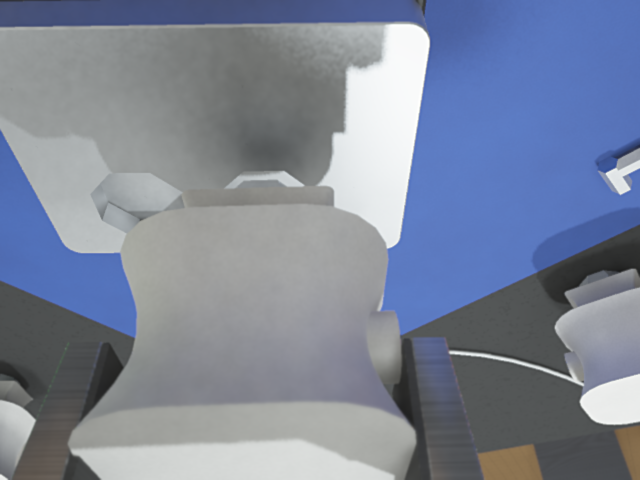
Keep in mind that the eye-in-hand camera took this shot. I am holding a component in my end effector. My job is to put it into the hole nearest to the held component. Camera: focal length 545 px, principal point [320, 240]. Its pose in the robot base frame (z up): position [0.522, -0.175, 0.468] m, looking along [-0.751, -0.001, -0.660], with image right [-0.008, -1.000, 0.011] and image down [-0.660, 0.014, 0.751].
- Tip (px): [263, 207]
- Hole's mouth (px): [267, 205]
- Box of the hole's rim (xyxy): [220, 171, 313, 236]
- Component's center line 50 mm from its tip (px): [254, 395]
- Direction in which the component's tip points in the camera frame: [-0.03, -0.75, 0.66]
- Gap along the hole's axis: 9.5 mm
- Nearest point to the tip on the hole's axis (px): [265, 231]
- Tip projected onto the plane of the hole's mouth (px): [265, 181]

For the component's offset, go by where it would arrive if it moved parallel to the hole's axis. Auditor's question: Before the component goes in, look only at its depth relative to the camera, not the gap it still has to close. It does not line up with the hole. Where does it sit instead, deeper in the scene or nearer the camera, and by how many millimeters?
Nearer the camera, 8.7 mm

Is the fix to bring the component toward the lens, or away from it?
Away from the lens, 8.7 mm.

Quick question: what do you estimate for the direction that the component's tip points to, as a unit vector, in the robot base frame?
[0.00, 0.02, -1.00]

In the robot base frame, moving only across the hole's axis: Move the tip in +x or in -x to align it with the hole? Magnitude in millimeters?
-x, 8.8 mm

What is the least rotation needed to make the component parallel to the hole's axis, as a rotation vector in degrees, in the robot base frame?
[-1, 0, 0]

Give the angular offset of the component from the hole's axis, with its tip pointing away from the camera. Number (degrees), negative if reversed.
0

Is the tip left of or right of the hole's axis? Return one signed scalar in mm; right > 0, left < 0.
-0.9

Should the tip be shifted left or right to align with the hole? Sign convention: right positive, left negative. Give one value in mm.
+0.9

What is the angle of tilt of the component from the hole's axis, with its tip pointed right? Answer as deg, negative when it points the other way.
-1
